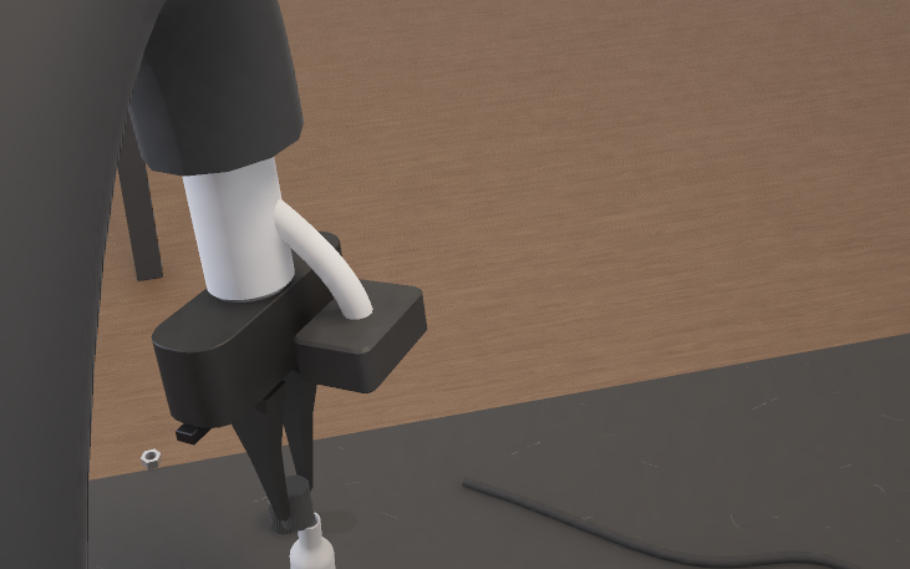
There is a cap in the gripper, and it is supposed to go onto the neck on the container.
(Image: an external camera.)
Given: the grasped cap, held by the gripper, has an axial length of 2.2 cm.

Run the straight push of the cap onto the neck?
No. Tilt the cap's top 5 degrees right and 5 degrees toward the camera, pivoting on its bottom. Shift the cap 6 mm right and 5 mm away from the camera. Then push it straight on.
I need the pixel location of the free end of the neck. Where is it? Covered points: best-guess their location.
(308,519)
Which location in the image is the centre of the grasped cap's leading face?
(298,519)
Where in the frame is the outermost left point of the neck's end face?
(296,521)
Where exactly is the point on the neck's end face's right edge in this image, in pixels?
(320,518)
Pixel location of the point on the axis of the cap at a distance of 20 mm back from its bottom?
(292,489)
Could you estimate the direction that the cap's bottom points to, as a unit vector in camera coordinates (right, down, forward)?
[0.15, 0.91, 0.38]
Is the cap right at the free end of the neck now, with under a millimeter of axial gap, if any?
No
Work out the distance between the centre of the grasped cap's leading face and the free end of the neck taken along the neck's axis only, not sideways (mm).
7 mm
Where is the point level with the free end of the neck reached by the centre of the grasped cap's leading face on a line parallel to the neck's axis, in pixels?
(299,528)
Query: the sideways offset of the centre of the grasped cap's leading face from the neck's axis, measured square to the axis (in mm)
8 mm
